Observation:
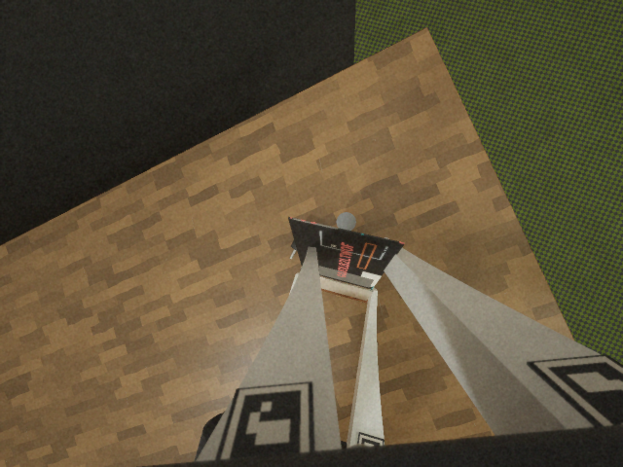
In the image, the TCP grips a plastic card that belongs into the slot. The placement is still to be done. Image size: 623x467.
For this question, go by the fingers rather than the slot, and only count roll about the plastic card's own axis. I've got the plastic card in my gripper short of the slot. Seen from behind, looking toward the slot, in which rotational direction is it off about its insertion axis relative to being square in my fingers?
Clockwise
